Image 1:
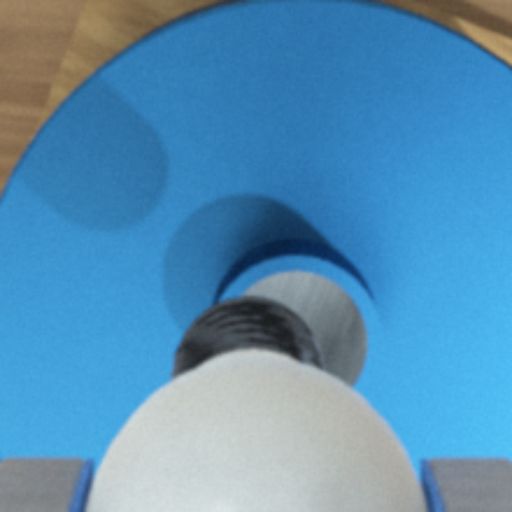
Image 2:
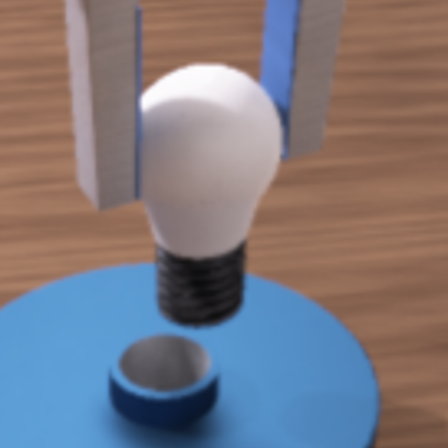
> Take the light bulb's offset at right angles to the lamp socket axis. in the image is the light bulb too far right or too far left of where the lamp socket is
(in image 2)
too far right
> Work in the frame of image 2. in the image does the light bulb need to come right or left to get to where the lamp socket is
left
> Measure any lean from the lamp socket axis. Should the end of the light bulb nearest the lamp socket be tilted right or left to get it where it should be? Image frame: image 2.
left
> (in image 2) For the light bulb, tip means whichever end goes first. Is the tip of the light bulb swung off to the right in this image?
Yes.
